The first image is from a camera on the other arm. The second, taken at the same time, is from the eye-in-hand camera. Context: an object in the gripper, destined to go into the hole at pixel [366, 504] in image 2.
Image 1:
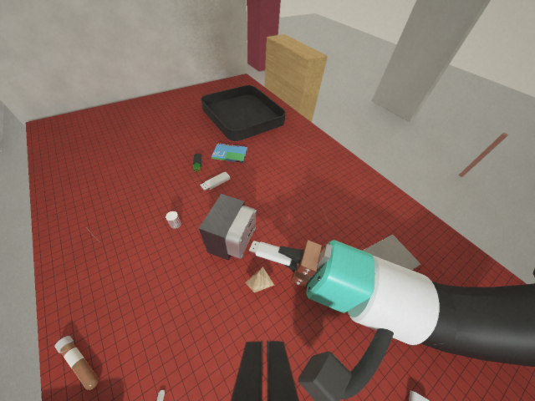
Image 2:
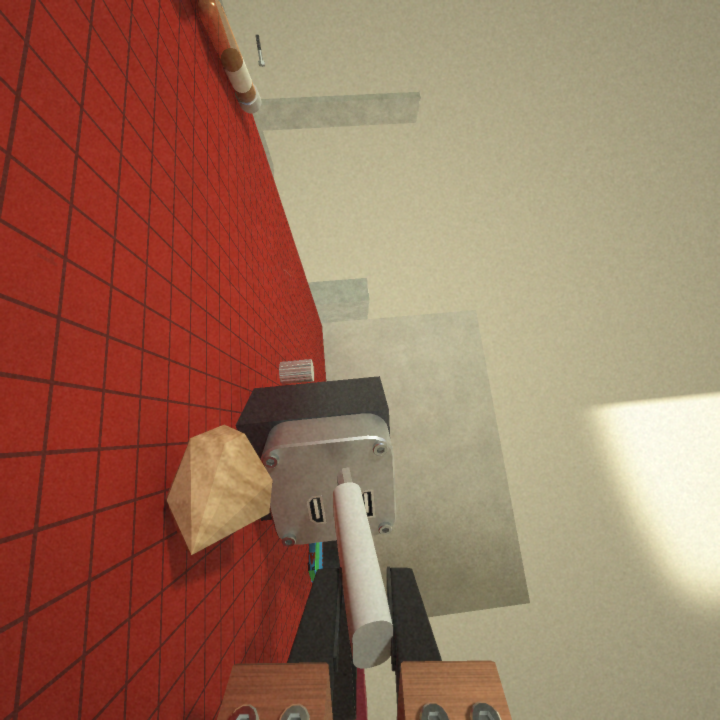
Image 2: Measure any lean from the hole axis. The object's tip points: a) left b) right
a
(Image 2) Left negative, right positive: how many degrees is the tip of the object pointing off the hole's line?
-7°
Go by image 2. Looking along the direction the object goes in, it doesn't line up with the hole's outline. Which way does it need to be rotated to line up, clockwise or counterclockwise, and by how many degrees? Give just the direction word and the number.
counterclockwise 4
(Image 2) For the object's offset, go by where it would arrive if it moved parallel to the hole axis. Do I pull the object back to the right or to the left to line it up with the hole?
right
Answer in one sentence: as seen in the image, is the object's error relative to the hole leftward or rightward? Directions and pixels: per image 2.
Its error is leftward.
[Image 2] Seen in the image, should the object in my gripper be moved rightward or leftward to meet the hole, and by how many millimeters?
Rightward, 9 mm
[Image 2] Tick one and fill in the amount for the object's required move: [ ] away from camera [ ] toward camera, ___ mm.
Away from camera, 24 mm
